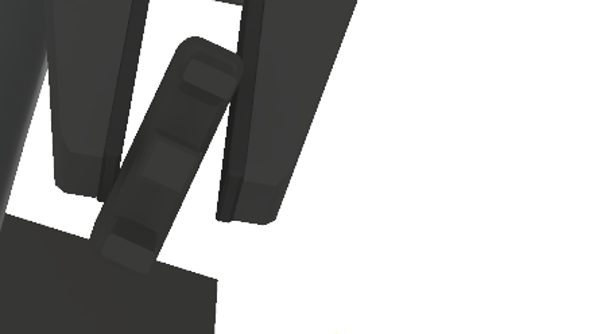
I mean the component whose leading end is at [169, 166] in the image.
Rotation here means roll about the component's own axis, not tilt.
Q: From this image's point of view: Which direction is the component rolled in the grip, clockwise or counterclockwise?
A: clockwise
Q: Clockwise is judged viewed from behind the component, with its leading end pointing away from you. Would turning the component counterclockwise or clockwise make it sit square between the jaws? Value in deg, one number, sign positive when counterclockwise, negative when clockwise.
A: -15.3
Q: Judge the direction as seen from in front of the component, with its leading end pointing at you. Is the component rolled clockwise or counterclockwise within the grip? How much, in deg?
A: clockwise, 15.3°
